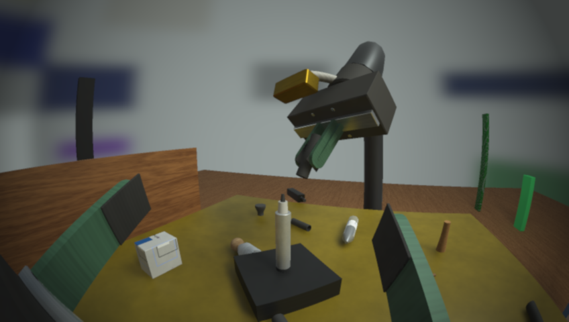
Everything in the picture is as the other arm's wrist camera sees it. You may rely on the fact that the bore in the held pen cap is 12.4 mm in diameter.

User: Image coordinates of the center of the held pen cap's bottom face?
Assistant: (301, 176)

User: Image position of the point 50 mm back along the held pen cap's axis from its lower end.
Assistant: (316, 137)

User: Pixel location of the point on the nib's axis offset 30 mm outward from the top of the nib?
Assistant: (282, 168)

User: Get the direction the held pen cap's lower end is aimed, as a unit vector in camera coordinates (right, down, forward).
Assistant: [-0.37, 0.92, -0.15]

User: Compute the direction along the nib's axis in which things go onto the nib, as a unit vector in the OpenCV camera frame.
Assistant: [0.00, 0.99, 0.12]

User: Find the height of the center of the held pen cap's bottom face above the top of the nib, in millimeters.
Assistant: 19 mm

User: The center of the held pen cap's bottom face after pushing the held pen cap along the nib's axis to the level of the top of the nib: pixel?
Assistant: (301, 193)

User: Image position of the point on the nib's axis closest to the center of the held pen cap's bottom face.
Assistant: (282, 177)

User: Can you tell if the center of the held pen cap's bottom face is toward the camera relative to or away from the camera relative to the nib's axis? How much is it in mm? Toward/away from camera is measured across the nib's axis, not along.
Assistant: Unclear from this view: probably between 1 mm away and 19 mm away. I'd look again from closer, or from another side.

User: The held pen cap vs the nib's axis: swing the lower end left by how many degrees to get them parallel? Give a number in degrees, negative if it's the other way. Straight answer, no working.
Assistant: -22

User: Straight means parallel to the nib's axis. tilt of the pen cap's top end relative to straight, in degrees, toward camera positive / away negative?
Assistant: -17°

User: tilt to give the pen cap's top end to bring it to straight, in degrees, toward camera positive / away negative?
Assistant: +17°
